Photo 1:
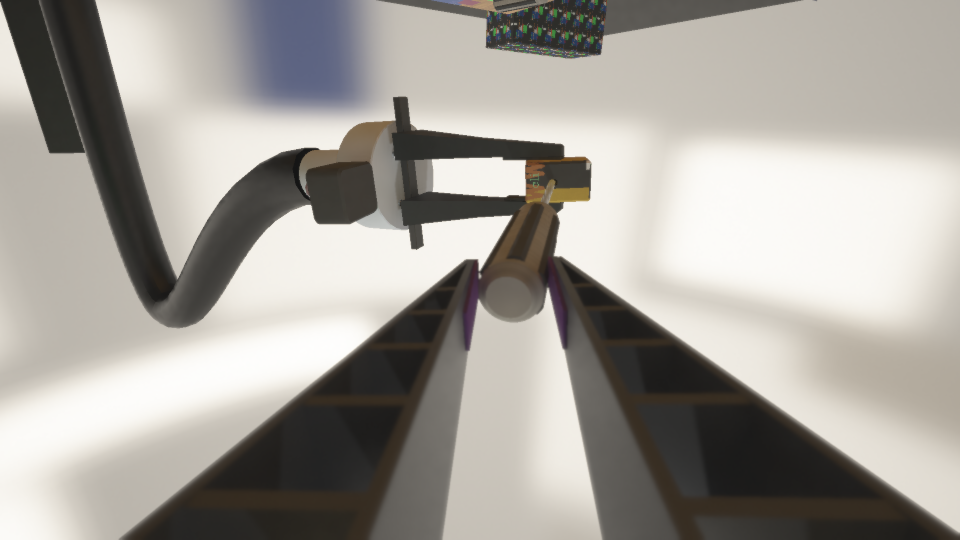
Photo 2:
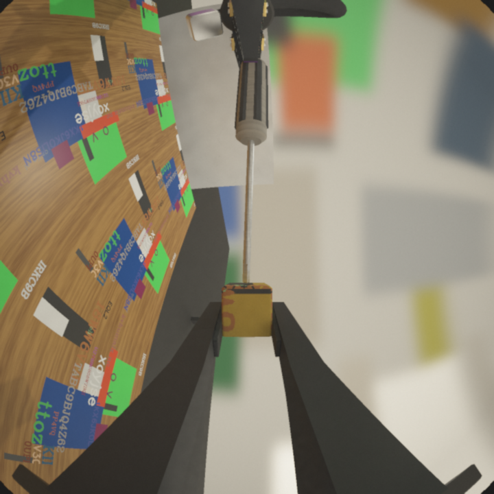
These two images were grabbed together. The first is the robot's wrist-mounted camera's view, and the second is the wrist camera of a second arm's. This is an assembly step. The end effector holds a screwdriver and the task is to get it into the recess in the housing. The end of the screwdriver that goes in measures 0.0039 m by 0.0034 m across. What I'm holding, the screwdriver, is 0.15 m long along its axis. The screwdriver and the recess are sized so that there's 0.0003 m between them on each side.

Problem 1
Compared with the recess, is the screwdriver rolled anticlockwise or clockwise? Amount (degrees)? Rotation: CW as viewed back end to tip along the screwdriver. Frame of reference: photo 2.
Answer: Can't tell exactly from this view: probably between 39° clockwise and 4° clockwise. A closer look or another angle would help.
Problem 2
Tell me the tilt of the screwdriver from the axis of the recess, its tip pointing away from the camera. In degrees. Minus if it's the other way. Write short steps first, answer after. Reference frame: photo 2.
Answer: Tip at (245, 282)
50 mm back along its center line: (249, 189)
If it were straight, that would be at (246, 192)
The difference has a component of 4.0 px nearer to the camera
At about 0.67 px/mm, that's 4.0 / 0.67 = 6.0 mm
Its back end leans asin(6.0 / 50) = 7° that way, so its tip points further from the camera
Answer: 7
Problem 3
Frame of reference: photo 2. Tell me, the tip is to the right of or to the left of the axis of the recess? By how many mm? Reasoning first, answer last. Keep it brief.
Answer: Tip at (245, 282), recess at (246, 284)
Gap along the axis ≈ 1.1 mm
Pushed straight in, it lands at (245, 284)
Its miss has a component of 0.7 px to the left
Scale that way ≈ 1.87 px/mm
Offset = 0.7 / 1.87 = 0.4 mm
Answer: left, 0.4 mm
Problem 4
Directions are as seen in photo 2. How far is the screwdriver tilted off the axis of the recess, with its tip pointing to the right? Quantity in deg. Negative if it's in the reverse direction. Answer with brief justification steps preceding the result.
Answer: Tip at (245, 282)
50 mm back along its center line: (249, 189)
If it were straight, that would be at (246, 192)
The difference has a component of 3.1 px to the right
At about 1.8 px/mm, that's 3.1 / 1.8 = 1.7 mm
Its back end leans asin(1.7 / 50) = 2° that way, so its tip points to the left
Answer: -2
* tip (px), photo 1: (552, 182)
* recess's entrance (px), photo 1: (554, 182)
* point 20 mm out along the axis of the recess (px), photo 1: (556, 188)
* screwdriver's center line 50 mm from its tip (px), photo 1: (544, 203)
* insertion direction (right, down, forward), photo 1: [0.12, -0.36, 0.93]
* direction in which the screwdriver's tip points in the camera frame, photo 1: [0.23, -0.39, 0.89]
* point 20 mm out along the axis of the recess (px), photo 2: (246, 247)
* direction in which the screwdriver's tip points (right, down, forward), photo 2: [-0.04, 1.00, 0.00]
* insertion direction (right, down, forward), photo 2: [0.00, 0.99, -0.12]
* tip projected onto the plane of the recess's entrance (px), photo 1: (552, 182)
